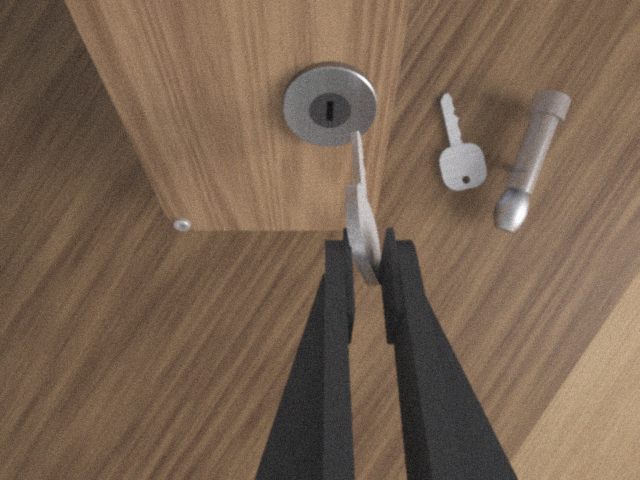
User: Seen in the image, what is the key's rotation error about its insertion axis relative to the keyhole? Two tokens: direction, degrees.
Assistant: anticlockwise 19
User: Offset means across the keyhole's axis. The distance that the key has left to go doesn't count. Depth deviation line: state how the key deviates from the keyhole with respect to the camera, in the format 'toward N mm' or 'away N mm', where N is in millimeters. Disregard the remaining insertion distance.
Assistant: away 1 mm
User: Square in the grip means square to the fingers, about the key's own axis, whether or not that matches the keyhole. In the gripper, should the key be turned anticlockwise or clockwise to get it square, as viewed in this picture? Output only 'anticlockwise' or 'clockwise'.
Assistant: clockwise
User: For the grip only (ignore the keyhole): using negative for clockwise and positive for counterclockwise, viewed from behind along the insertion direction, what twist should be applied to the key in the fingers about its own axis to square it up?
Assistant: -19°
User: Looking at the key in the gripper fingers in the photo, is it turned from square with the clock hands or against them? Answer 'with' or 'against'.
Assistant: against
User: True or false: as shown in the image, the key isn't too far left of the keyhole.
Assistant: True
